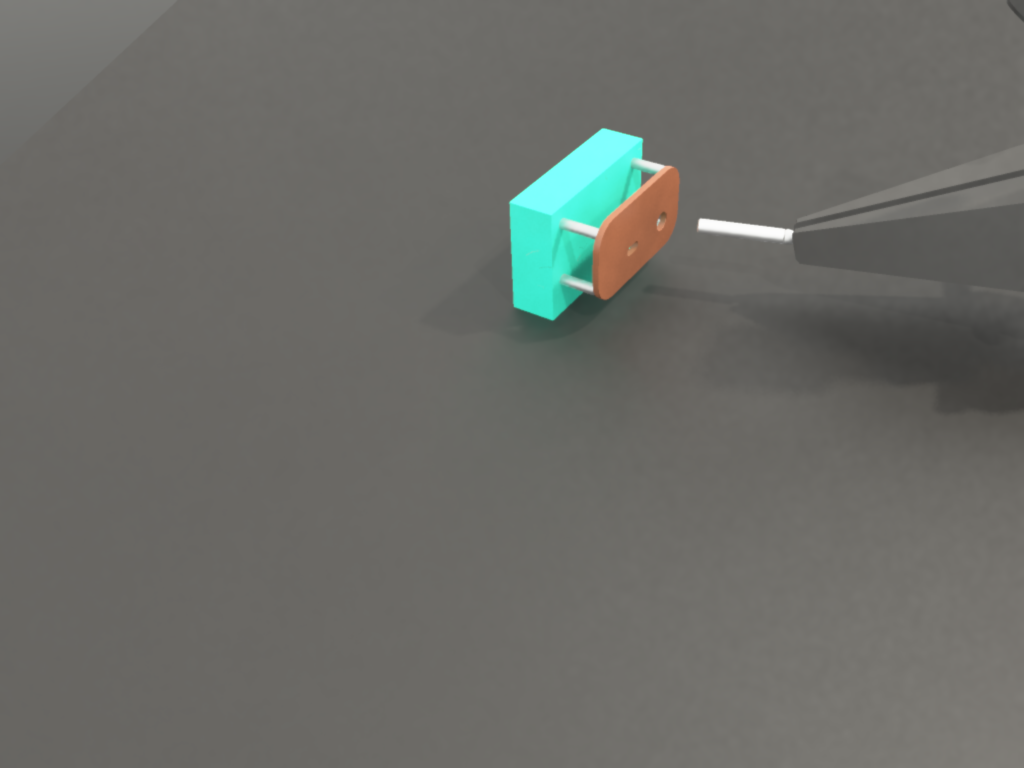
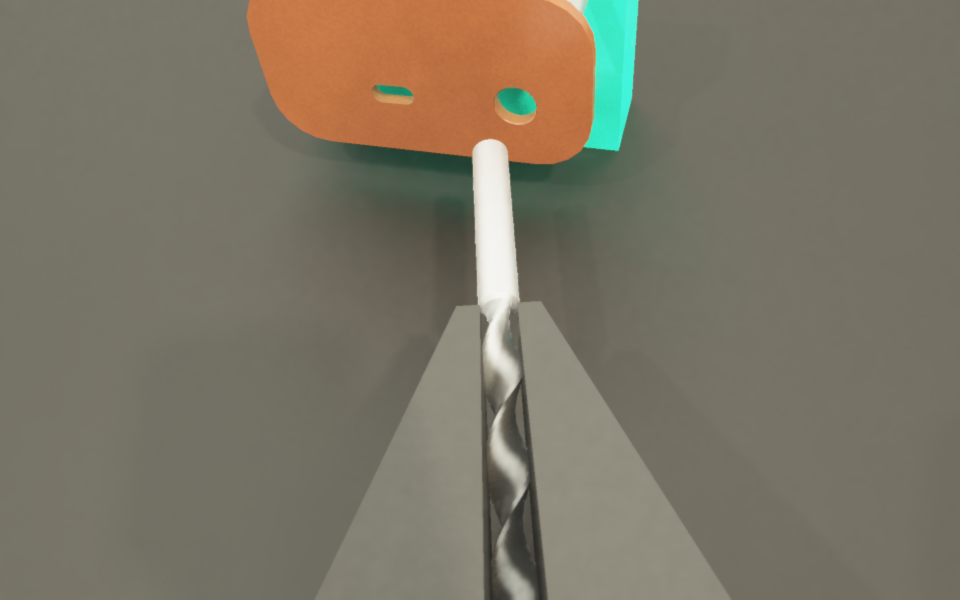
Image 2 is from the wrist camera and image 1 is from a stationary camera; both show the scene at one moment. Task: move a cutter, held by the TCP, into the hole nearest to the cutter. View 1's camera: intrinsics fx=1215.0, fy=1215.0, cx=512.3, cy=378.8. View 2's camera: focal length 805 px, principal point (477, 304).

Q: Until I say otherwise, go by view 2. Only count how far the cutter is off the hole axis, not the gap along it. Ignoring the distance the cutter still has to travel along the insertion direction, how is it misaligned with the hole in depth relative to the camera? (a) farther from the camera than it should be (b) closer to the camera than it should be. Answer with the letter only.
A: b

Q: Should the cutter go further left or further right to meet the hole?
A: right

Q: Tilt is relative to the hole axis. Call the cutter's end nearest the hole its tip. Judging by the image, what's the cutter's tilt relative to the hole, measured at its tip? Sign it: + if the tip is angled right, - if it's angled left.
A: -16°

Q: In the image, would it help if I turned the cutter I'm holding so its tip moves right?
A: Yes

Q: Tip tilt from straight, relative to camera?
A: 6° away from the camera.
